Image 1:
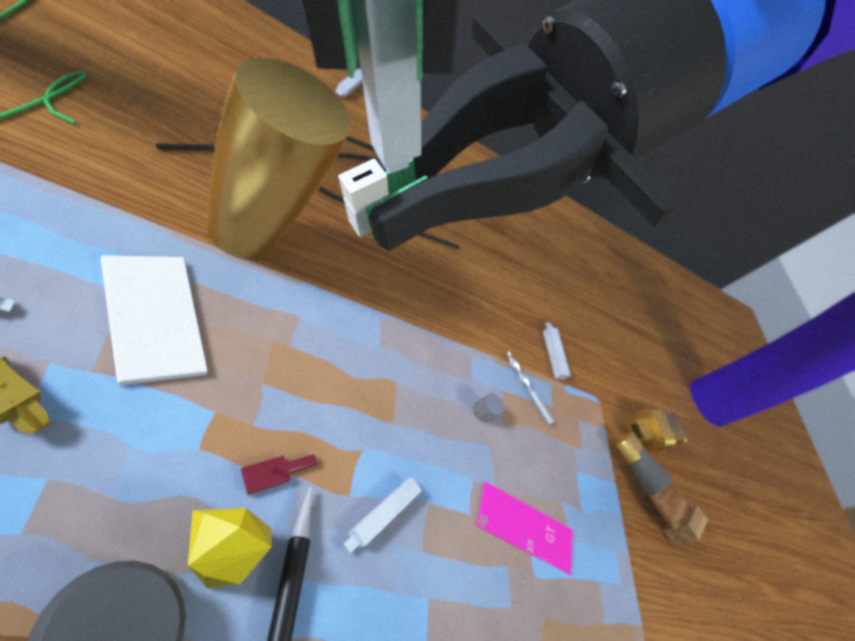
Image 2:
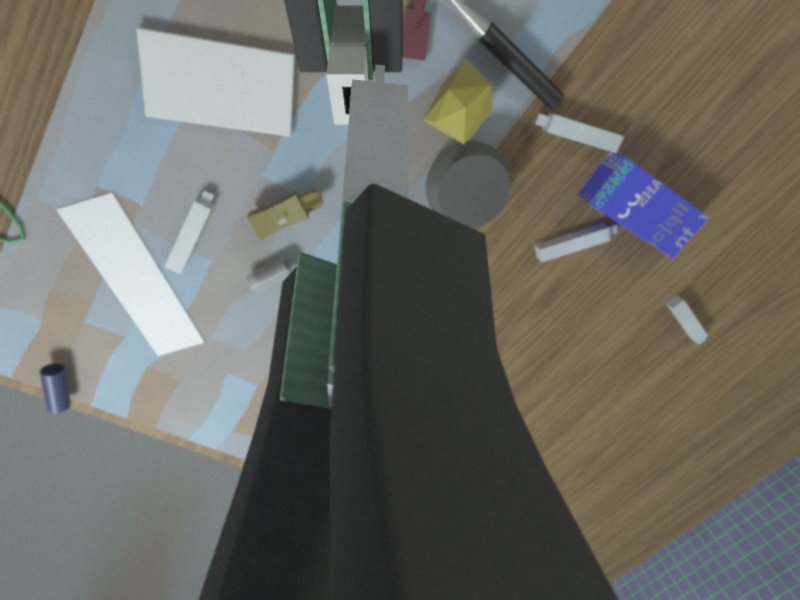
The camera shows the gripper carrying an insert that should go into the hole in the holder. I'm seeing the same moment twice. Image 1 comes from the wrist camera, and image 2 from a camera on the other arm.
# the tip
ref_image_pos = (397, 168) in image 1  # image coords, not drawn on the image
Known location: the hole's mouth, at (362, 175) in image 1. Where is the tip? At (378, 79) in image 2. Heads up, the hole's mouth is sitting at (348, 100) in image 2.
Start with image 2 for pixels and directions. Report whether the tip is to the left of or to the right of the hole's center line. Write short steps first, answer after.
Tip at (378, 79), hole at (348, 100)
Gap along the axis ≈ 4.6 mm
Pushed straight in, it lands at (379, 63)
Its miss has a component of 28.6 px to the right
Scale that way ≈ 5.16 px/mm
Offset = 28.6 / 5.16 = 5.5 mm
Answer: Right
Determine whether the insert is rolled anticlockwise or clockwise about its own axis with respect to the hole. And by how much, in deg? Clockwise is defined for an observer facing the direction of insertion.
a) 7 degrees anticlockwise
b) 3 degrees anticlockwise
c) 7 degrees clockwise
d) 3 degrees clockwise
c
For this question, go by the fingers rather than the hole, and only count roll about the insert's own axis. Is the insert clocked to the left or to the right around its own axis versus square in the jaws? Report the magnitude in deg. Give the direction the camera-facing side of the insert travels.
Left, 27 degrees
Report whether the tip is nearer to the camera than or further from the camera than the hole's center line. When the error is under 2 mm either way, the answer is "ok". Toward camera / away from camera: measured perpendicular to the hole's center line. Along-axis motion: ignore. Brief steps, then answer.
Image 2: tip at (378, 79), hole at (348, 100)
Image 1: tip at (397, 168), hole at (362, 175)
Let g be the gap along the axis, d the offset away from image 2's camera, and s the offset to the right in image 2
s ≈ 5.5 mm
In image 2 it looks -4.2 mm out along the axis: 0.63 g + 0.78 d - 0.03 s = -4.2
In image 1 it looks 0.7 mm out along the axis: 0.65 g - 0.19 d - 0.73 s = 0.7
Solving: g = 4.6 mm, d = -8.9 mm
Answer: Nearer
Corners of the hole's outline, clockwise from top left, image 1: (350, 178), (370, 168), (374, 173), (354, 182)
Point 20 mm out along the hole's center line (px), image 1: (353, 122)
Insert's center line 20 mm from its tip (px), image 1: (393, 111)
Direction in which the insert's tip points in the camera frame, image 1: [0.00, 0.40, 0.92]
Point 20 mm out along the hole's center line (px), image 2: (342, 175)
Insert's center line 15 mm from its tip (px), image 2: (376, 139)
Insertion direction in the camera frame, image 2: [0.00, -0.88, 0.47]
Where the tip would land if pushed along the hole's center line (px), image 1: (398, 179)
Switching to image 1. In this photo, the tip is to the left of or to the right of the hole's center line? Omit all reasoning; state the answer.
Right
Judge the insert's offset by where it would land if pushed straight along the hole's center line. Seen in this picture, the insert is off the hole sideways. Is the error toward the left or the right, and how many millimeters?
Toward the right, 10.2 mm
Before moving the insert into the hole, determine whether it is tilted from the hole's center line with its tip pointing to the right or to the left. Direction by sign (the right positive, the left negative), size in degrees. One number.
1
